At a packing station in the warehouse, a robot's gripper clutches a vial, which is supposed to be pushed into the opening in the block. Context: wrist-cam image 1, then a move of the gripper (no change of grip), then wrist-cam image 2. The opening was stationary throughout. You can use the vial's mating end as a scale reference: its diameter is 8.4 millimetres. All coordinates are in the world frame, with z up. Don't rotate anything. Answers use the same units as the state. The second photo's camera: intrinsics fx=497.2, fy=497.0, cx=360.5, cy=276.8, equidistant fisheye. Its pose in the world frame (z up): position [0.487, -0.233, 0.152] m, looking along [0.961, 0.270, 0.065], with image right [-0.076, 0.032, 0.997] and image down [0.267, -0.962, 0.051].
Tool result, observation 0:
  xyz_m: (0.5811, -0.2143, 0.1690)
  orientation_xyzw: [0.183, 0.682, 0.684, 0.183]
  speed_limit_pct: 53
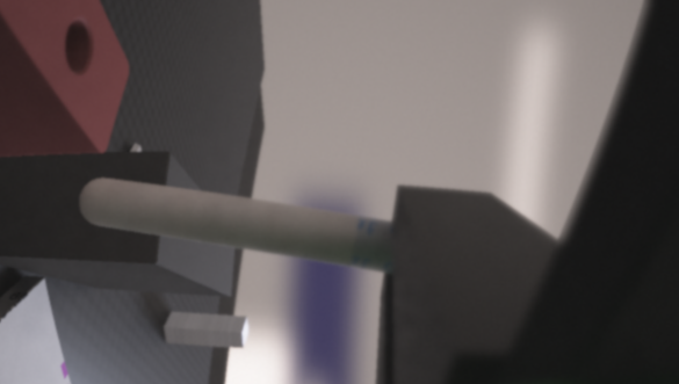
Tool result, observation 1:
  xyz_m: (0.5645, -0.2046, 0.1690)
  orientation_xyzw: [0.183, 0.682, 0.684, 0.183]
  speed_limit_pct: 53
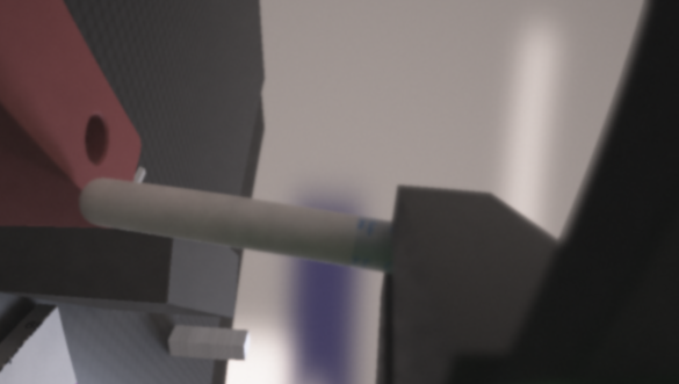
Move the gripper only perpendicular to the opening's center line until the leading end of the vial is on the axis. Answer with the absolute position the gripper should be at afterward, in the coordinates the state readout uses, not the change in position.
(0.5662, -0.1909, 0.1690)

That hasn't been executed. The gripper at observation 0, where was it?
(0.5811, -0.2143, 0.1690)
